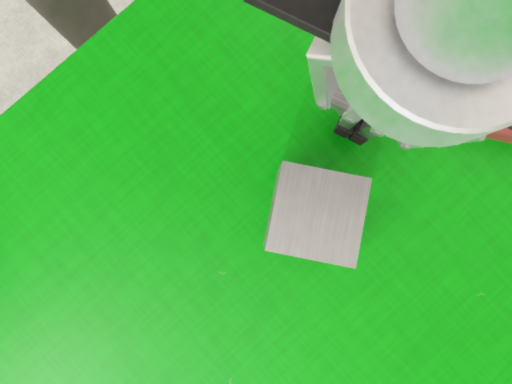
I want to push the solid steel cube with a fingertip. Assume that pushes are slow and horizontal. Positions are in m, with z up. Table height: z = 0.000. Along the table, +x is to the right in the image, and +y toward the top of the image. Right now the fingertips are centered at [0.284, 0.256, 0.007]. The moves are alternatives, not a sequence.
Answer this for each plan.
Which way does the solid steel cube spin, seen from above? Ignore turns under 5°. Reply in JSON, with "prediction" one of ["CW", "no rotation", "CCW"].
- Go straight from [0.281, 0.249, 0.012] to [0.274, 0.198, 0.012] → {"prediction": "CW"}
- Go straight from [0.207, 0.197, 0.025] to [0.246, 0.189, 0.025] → {"prediction": "CCW"}
